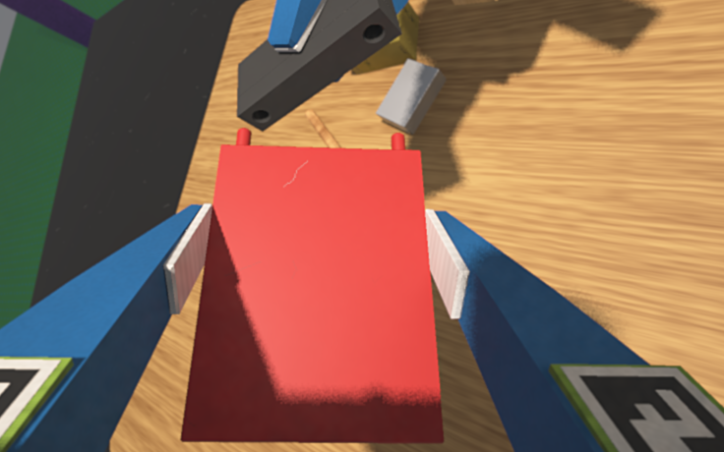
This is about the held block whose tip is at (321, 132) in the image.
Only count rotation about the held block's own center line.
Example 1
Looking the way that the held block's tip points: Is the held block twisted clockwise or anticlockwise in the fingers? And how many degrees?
0°
